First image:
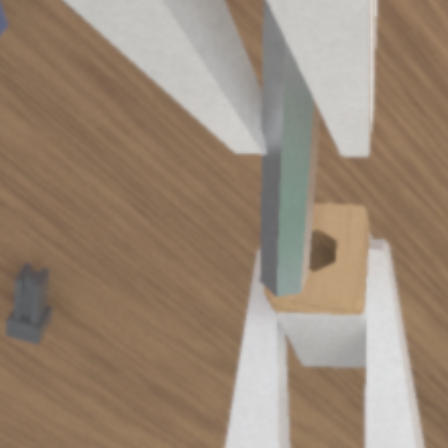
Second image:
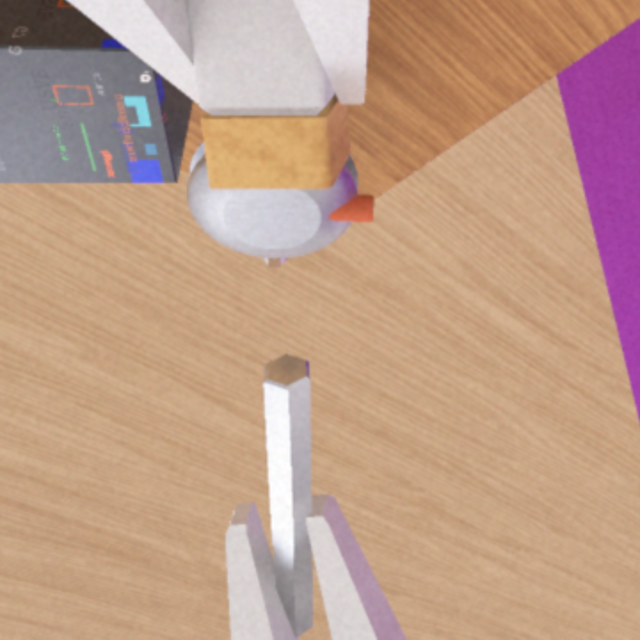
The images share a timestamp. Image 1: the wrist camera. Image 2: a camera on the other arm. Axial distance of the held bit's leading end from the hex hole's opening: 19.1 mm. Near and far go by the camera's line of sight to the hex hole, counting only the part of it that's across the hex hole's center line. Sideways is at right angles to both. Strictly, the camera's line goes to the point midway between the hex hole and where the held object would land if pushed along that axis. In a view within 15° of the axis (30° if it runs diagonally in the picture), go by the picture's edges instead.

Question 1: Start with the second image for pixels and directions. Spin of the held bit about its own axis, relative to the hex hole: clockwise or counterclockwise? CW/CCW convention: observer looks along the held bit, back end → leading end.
clockwise

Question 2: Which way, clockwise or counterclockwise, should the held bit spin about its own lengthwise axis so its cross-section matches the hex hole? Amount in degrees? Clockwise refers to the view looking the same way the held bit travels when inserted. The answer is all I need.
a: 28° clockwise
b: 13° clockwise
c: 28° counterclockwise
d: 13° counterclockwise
d

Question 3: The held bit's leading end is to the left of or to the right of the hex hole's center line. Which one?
left

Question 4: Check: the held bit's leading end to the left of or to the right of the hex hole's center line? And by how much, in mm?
left, 1.8 mm

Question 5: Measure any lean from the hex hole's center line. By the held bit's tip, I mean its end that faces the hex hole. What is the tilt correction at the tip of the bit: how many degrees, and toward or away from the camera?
18° away from the camera

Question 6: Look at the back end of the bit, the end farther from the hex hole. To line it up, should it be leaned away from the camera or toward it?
Toward it

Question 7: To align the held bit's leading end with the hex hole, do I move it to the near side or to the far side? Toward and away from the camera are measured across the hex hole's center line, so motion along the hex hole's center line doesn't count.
far side

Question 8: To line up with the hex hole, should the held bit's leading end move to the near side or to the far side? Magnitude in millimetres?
far side, 9.9 mm

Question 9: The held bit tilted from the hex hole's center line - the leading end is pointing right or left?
right

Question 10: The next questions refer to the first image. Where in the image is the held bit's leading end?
[284, 279]

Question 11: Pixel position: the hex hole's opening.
[316, 250]

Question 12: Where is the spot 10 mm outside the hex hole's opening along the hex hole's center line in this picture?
[307, 224]

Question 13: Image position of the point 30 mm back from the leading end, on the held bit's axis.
[292, 101]

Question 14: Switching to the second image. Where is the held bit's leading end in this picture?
[286, 369]

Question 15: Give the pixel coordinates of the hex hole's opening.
[284, 168]

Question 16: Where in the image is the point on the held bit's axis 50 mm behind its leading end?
[295, 618]

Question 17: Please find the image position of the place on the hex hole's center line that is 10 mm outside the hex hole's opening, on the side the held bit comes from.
[292, 253]

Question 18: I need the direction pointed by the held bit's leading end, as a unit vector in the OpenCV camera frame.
[0.13, -0.79, -0.60]

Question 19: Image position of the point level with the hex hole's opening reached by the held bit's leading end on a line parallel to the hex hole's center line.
[269, 200]

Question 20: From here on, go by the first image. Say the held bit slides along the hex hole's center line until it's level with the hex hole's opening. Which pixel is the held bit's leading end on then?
[304, 323]

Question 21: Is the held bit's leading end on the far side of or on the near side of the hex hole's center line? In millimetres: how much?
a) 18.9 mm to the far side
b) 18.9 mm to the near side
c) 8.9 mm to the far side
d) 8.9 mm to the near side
d

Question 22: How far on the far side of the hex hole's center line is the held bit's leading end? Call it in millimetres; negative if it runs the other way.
-8.9
